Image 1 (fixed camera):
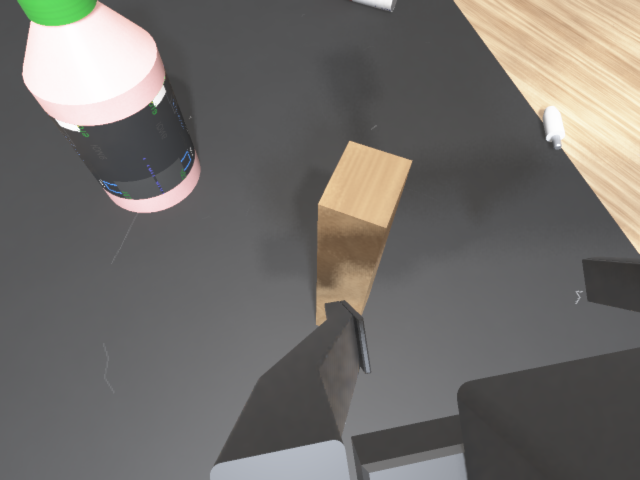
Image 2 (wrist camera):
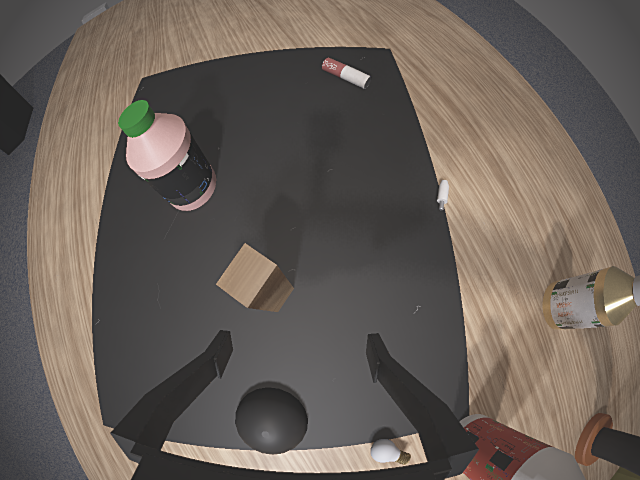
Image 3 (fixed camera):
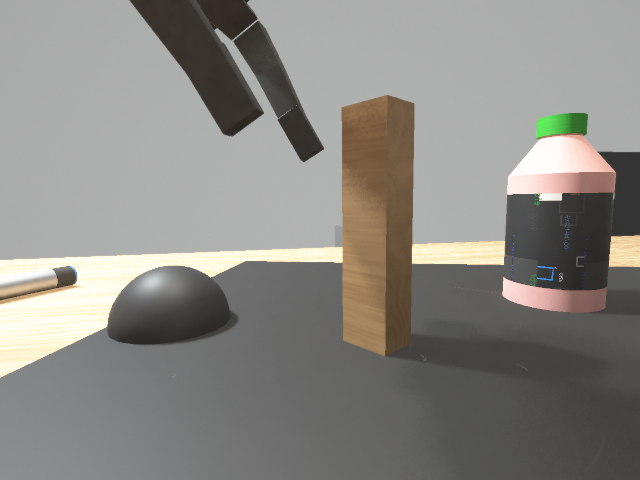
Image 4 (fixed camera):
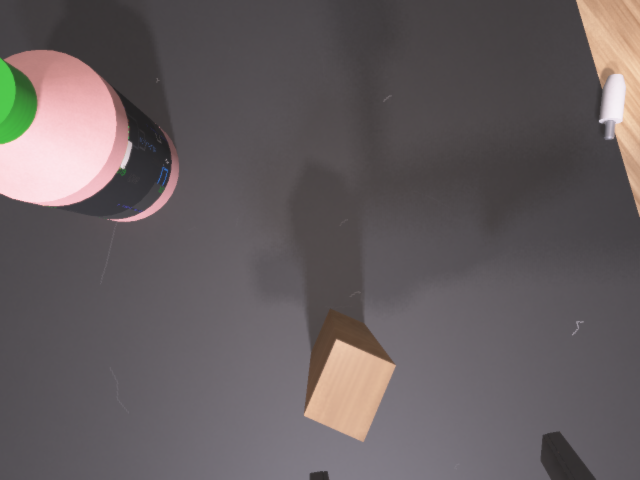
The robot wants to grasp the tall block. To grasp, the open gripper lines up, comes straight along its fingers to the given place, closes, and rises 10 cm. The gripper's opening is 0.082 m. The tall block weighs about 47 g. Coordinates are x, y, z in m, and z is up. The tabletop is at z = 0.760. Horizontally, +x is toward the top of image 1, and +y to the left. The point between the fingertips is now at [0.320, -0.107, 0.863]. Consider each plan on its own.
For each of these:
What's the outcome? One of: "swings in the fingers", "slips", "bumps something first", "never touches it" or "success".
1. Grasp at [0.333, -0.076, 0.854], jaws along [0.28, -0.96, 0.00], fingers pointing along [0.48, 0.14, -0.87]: slips
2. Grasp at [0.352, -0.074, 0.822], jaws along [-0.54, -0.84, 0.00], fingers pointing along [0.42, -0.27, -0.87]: success
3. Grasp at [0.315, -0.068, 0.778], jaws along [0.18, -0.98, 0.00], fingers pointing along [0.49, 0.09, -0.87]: never touches it
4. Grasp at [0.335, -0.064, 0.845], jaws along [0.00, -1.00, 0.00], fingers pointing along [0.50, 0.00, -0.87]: slips
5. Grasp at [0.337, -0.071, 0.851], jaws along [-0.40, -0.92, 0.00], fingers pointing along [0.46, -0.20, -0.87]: success
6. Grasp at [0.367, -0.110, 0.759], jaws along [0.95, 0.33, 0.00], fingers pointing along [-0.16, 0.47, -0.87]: bumps something first
